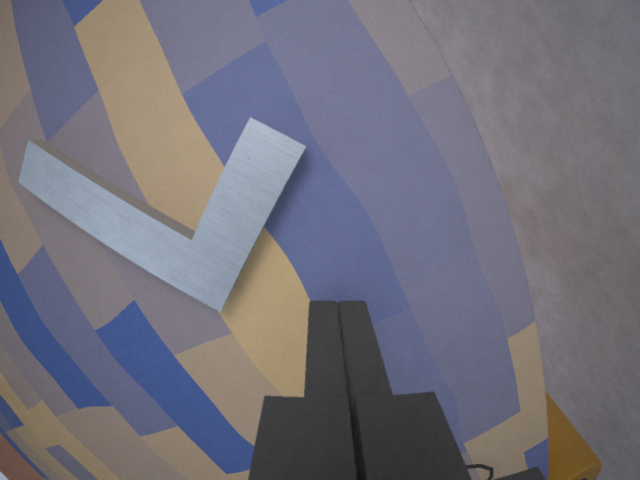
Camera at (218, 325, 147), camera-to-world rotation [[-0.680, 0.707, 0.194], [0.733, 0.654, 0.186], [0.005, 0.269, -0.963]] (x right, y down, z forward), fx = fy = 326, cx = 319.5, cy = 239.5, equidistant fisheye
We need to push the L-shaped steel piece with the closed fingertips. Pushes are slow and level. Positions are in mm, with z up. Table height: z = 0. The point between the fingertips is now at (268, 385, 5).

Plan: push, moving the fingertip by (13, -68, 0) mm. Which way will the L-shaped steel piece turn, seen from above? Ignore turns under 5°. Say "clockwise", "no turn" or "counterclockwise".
no turn

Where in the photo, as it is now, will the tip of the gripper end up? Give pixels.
(213, 241)
